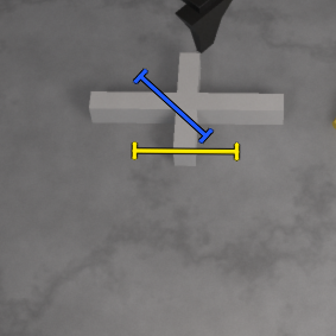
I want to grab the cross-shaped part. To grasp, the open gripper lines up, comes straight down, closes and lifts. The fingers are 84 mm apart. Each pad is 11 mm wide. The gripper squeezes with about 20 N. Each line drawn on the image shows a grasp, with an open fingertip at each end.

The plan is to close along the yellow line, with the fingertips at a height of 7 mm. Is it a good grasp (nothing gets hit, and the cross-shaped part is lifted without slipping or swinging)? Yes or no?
Yes
